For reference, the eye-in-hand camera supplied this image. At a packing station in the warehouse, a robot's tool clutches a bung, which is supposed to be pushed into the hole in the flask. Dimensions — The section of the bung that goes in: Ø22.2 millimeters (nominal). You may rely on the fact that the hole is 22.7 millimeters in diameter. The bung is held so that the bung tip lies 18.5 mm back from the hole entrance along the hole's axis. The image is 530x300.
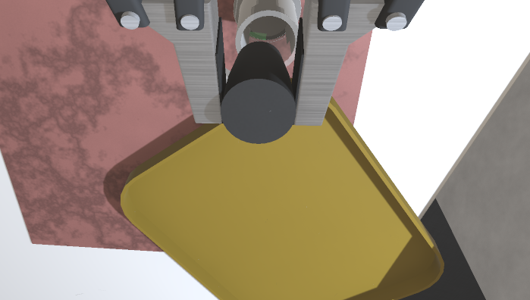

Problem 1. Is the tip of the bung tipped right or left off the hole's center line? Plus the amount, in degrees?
0°
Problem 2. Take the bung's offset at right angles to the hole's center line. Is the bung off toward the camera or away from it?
away
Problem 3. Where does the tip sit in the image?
(259, 63)
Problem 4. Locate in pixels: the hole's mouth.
(267, 42)
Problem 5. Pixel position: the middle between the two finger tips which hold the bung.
(258, 106)
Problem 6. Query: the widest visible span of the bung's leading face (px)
46 px
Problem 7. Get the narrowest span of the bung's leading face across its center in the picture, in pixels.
42 px
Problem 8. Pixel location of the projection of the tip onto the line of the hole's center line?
(268, 60)
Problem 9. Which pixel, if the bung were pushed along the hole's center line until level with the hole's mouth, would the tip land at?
(259, 45)
